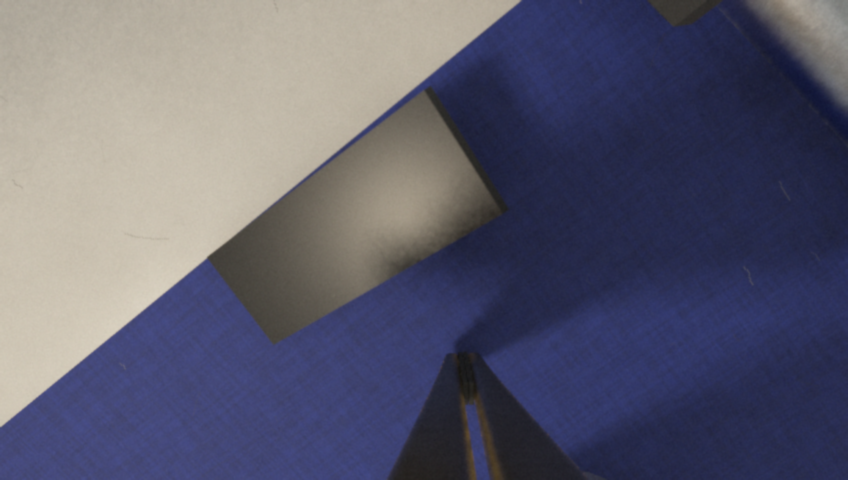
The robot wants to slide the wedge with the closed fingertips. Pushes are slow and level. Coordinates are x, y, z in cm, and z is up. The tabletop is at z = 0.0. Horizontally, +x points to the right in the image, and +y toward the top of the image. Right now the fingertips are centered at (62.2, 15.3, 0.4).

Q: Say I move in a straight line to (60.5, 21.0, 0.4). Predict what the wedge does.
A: It slides, and turns counterclockwise by about 20° (seen from above).

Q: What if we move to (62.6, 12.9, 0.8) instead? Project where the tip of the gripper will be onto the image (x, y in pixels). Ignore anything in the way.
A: (474, 432)

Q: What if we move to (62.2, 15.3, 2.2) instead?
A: (467, 388)

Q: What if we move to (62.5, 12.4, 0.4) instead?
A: (470, 440)
